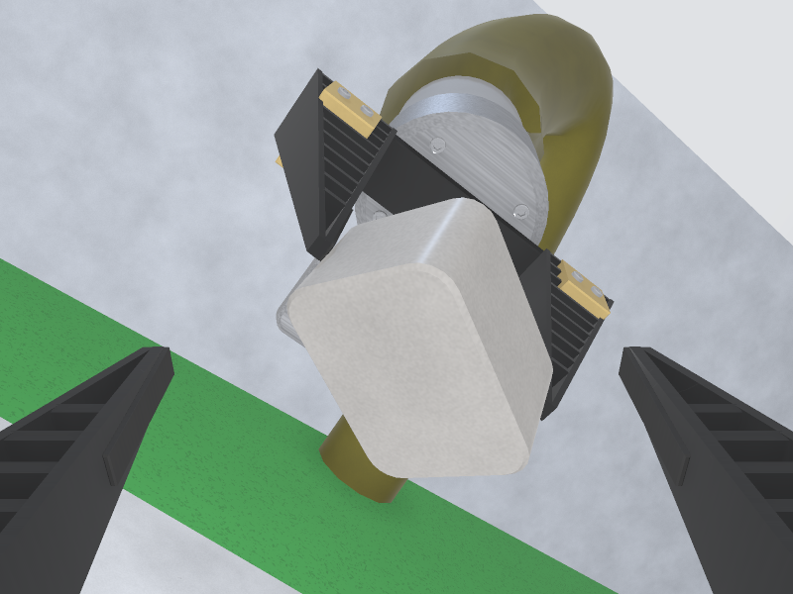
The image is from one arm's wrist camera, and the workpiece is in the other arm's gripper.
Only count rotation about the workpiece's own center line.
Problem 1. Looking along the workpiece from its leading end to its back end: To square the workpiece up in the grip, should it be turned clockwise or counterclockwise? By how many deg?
29° counterclockwise

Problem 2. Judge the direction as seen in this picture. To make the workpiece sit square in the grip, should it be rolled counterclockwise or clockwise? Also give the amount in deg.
29° counterclockwise

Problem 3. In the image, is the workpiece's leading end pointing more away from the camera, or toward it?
Toward

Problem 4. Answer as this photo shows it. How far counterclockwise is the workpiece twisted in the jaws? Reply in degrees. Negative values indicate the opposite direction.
-29

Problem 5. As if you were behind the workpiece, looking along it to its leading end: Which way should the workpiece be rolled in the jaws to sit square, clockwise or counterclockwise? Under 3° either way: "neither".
Clockwise
